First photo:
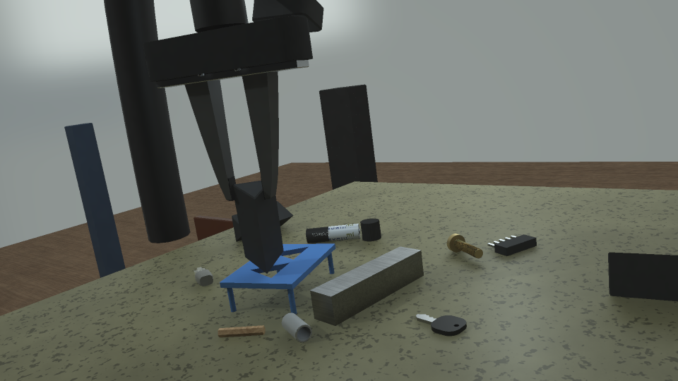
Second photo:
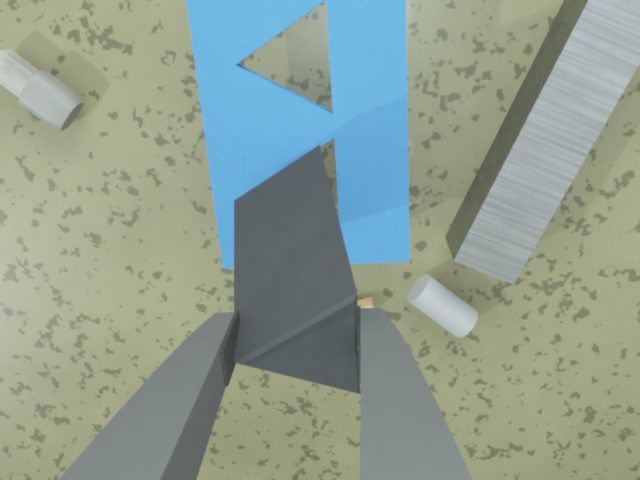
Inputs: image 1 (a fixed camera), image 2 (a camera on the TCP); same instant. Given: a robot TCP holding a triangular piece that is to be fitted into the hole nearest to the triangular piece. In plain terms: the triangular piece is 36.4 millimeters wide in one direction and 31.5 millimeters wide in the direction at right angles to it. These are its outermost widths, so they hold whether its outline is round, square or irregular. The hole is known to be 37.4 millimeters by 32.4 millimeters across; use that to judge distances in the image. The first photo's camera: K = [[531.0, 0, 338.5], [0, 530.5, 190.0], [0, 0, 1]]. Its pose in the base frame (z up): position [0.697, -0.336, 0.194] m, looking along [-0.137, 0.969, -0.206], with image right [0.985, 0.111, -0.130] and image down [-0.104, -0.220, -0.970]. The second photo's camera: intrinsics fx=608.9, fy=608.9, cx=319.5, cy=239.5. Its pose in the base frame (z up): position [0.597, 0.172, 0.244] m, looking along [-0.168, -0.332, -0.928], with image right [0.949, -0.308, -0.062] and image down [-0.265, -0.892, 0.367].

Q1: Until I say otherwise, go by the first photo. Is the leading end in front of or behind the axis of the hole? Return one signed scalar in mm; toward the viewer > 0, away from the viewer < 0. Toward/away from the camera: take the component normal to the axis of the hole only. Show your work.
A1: The first photo: leading end at (265, 261), hole at (270, 270)
The second photo: leading end at (293, 192), hole at (307, 189)
Let g be the gap along the axis, d the offset away from the first photo's camera, and s the offset to the right in the first photo
s ≈ -3.1 mm
In the first photo it looks 8.7 mm out along the axis: 0.94 g + 0.33 d = 8.7
In the second photo it looks -4.8 mm across the axis (right is positive): -0.77 d + 0.64 s = -4.8
Solving: g = 8.0 mm, d = 3.7 mm
=> -3.7

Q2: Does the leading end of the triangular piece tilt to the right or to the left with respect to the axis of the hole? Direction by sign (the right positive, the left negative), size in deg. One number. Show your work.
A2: Leading end at (265, 261)
50 mm back along its center line: (257, 215)
If it were straight, that would be at (256, 209)
The difference has a component of 0.2 px to the right
At about 1.13 px/mm, that's 0.2 / 1.13 = 0.2 mm
Its back end leans asin(0.2 / 50) = 0° that way
=> 0

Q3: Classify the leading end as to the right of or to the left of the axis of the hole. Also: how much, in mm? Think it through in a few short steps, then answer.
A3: Leading end at (265, 261), hole at (270, 270)
Gap along the axis ≈ 7.9 mm
Pushed straight in, it lands at (266, 269)
Its miss has a component of 3.3 px to the left
Scale that way ≈ 1.09 px/mm
Offset = 3.3 / 1.09 = 3.0 mm
=> 3.0 mm left

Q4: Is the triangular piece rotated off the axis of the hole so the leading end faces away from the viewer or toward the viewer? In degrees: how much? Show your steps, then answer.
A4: If it were straight, the triangular piece would be seen about 72° from end-on
It's seen about 55° from end-on
Its back end leans 72 - 55 = 17° toward the viewer, so its leading end points away from the viewer
=> 17° away
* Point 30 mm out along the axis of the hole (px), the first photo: (265, 239)
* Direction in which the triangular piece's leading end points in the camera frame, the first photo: [0.07, 0.87, 0.48]
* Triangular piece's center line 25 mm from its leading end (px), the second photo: (299, 232)
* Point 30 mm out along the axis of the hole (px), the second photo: (300, 216)
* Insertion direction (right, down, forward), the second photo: [0.06, -0.37, 0.93]
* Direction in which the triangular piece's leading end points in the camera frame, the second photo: [-0.11, -0.58, 0.81]
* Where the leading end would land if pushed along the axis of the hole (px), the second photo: (295, 186)

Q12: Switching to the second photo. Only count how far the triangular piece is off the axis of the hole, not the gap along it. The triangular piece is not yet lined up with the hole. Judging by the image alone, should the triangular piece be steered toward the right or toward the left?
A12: Toward the right

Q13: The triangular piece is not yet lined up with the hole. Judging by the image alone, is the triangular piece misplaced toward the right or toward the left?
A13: Toward the left
